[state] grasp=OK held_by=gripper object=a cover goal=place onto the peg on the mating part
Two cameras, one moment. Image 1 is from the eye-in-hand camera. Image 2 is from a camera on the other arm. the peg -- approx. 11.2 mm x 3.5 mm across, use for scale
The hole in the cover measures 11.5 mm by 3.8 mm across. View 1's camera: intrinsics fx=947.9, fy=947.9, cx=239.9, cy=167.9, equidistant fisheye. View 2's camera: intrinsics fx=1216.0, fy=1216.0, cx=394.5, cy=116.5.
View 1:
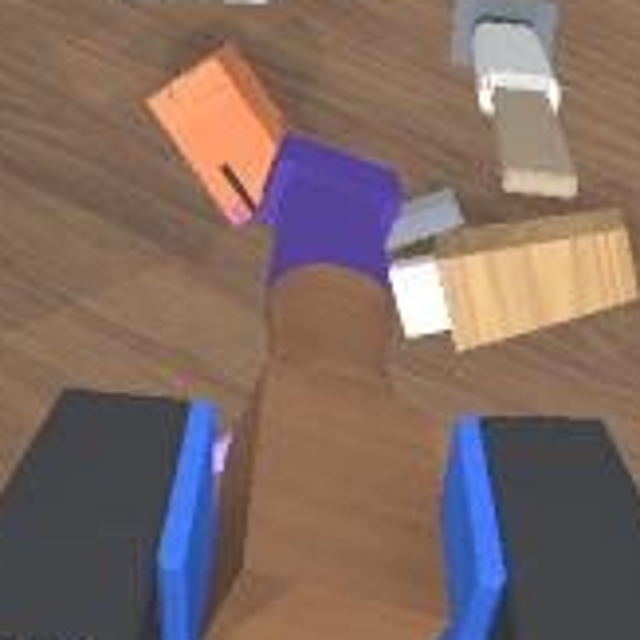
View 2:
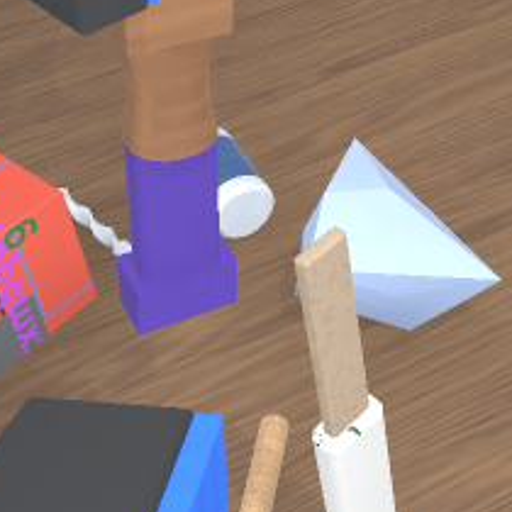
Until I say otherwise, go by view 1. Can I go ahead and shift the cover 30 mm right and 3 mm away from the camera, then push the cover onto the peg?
No. Tilt the cover's tail end 7 deg left and 5 deg toward the camera, pivoting on its leading end. Roll it 18 deg counterclockwise, as seen from its tail end. Then make that move, and guide it straight on.
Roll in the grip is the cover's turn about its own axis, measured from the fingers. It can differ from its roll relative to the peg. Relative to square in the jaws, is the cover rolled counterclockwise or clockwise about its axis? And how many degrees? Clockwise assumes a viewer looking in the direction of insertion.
clockwise, 18 deg
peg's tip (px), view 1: (541, 185)
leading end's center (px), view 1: (330, 180)
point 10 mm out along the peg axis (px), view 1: (546, 210)
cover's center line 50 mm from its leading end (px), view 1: (326, 406)
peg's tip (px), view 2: (319, 243)
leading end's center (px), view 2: (178, 300)
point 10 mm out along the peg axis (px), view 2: (313, 203)
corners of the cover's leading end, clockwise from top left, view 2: (118, 299), (215, 267), (238, 302), (139, 337)
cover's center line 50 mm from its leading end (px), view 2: (166, 46)
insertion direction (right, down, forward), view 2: [0.07, 0.77, 0.63]
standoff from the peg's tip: 10 mm
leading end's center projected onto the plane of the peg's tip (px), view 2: (189, 341)
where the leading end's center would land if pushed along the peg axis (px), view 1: (339, 157)
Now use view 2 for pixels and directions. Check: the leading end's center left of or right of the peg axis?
left
